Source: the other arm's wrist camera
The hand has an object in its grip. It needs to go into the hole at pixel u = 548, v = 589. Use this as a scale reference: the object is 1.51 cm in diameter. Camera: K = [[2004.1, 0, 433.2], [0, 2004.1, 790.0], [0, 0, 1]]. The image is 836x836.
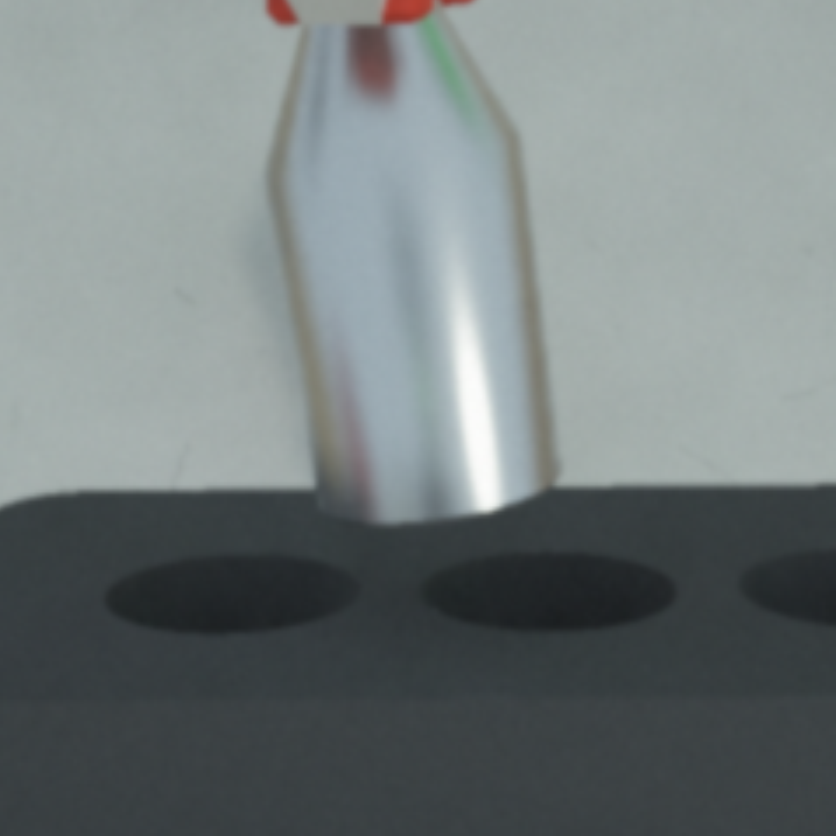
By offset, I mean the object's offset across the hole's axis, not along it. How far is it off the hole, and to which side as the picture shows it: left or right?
6.7 mm to the left
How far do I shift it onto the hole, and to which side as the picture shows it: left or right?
6.7 mm to the right
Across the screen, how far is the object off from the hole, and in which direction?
6.7 mm to the left
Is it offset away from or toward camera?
Toward
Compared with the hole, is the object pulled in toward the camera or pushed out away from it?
Pulled in
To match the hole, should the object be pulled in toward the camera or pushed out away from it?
Pushed out
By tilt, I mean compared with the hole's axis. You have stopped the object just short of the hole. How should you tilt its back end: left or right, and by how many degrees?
Right, 7°
